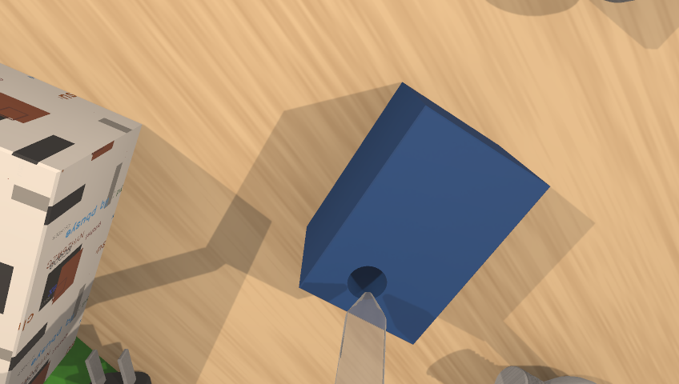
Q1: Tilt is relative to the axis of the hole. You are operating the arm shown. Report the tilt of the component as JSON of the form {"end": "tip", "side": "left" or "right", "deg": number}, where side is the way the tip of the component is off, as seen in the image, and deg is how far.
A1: {"end": "tip", "side": "right", "deg": 8.1}
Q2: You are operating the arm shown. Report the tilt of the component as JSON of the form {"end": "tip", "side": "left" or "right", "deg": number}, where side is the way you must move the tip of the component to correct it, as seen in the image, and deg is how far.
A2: {"end": "tip", "side": "left", "deg": 8.1}
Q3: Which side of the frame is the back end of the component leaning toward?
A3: Left
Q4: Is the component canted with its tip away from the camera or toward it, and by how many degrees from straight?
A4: Tip toward the camera, 3.1°
